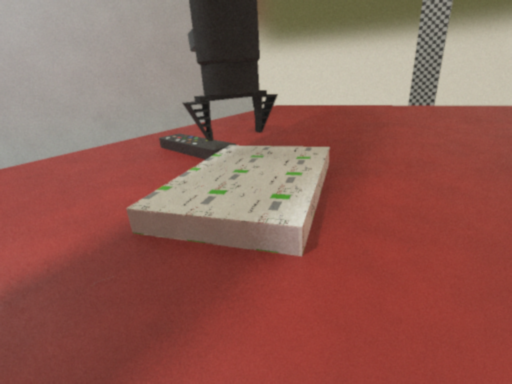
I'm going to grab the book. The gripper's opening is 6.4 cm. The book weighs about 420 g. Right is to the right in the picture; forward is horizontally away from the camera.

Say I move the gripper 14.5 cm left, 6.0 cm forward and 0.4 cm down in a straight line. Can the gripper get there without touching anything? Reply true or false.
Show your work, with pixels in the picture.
Path of the gripper's tip: (235, 136) to (142, 136)
Height above the table: 3.4 cm to 3.0 cm
Nothing is in the way.
Answer: true
